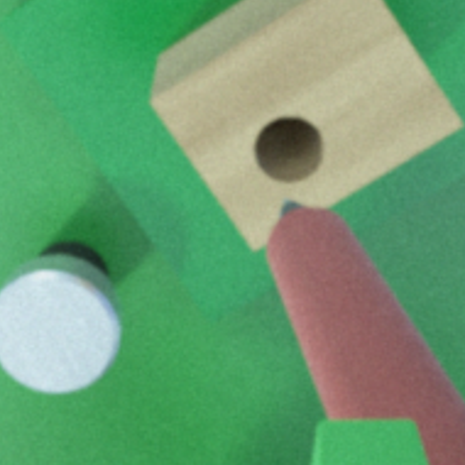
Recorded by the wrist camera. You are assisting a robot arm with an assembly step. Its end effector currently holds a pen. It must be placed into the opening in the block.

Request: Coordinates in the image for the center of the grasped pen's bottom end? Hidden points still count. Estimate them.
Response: [286, 201]
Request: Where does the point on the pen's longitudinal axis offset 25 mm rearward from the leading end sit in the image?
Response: [327, 281]
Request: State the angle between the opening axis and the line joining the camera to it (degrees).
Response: 18
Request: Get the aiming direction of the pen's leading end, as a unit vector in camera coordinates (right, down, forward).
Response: [0.02, -0.18, 0.98]
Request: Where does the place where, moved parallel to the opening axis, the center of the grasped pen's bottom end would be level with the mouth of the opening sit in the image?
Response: [273, 149]
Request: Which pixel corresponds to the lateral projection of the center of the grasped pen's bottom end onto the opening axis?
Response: [305, 201]
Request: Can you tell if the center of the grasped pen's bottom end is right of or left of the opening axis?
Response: Left
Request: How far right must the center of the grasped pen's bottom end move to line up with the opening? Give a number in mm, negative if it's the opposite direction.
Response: 2.3
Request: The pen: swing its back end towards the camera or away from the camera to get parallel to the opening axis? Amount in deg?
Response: 0°
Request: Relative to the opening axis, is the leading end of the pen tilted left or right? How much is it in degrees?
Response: 5° left
